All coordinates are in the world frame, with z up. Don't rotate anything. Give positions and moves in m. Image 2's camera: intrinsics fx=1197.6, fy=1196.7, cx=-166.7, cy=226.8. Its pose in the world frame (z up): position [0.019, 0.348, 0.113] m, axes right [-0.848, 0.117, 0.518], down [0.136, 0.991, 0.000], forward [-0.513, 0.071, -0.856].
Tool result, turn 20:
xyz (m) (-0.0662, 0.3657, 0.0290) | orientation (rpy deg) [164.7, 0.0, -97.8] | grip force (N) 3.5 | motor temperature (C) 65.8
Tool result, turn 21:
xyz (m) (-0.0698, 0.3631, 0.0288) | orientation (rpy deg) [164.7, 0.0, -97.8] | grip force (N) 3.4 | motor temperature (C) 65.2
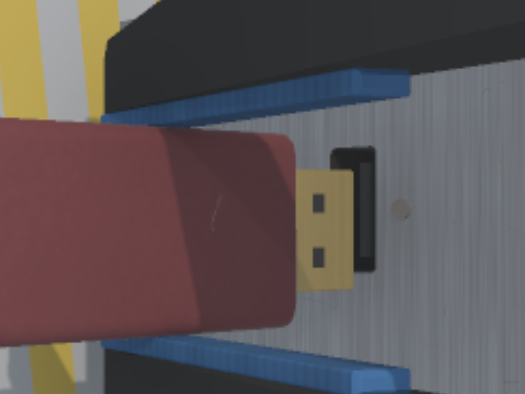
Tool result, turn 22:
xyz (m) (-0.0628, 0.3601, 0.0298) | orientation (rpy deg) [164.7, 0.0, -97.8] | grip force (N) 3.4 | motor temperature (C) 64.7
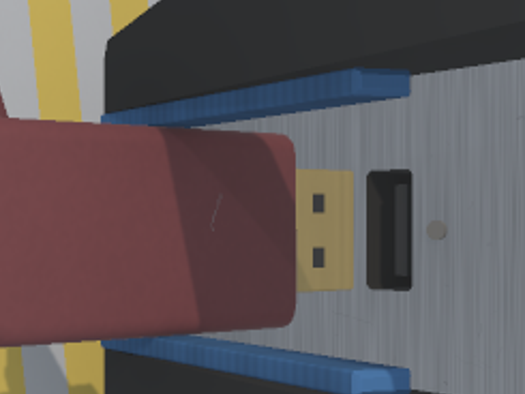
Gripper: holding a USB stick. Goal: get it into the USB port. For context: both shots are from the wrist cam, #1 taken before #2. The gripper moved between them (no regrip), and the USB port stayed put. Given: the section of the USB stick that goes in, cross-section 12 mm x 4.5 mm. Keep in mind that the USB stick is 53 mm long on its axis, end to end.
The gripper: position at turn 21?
(-0.0698, 0.3631, 0.0288)

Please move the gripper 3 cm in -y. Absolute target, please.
(-0.0628, 0.3301, 0.0298)
